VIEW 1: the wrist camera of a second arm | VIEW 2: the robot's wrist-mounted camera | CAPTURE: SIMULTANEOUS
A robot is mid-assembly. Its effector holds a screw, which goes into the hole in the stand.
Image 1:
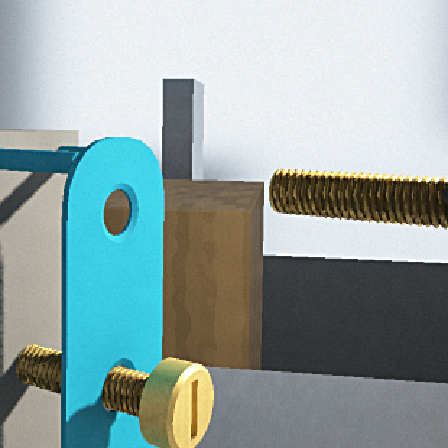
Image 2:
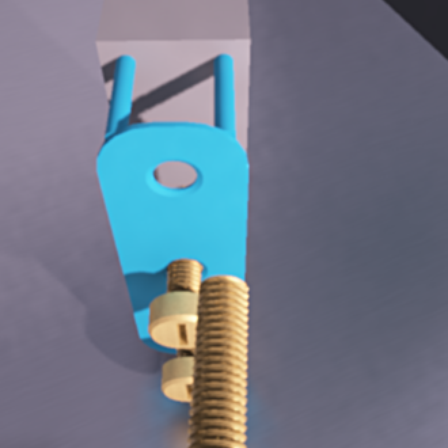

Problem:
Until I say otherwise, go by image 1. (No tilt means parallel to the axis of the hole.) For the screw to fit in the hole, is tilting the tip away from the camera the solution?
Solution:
No
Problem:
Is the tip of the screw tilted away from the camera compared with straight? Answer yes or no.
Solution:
yes
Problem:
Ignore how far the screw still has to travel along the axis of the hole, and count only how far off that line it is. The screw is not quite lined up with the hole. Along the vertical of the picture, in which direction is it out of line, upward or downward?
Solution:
Upward
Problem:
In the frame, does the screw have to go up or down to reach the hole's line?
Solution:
It has to go down in the frame.
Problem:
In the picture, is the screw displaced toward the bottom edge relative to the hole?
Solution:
No
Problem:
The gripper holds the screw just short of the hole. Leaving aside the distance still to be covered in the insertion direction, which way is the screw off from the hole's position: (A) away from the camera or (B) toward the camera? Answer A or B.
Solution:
A
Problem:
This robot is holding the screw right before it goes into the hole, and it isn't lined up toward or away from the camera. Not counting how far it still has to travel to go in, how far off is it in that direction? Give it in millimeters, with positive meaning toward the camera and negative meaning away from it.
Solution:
-10.4 mm
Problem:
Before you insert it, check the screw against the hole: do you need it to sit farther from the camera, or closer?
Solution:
Closer
